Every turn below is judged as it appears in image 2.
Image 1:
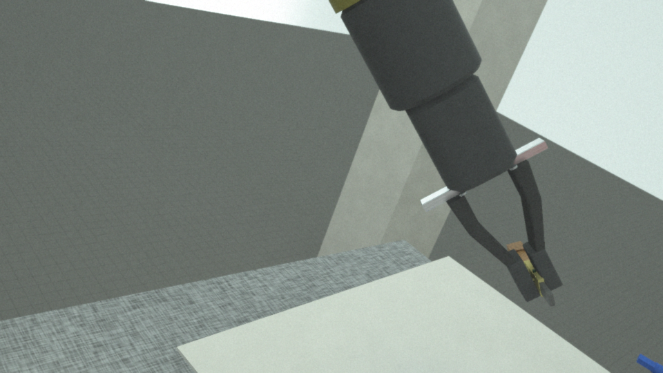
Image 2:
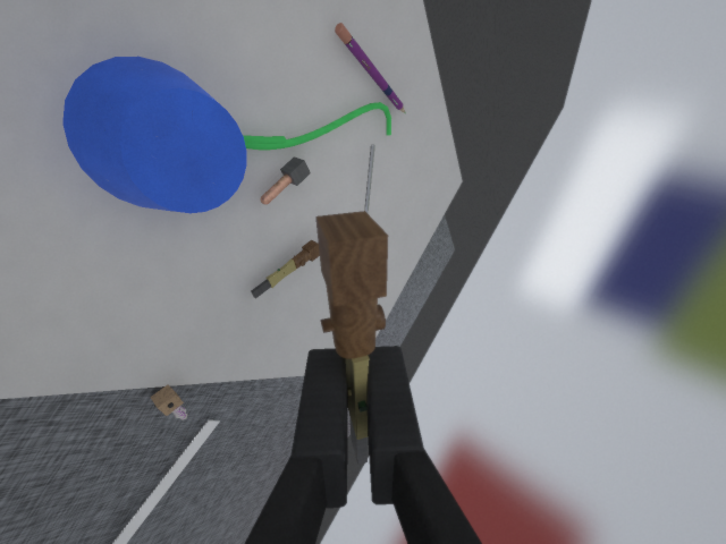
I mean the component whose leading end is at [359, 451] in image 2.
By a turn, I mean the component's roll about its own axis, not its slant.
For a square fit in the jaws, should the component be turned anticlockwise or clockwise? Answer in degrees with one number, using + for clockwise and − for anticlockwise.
14
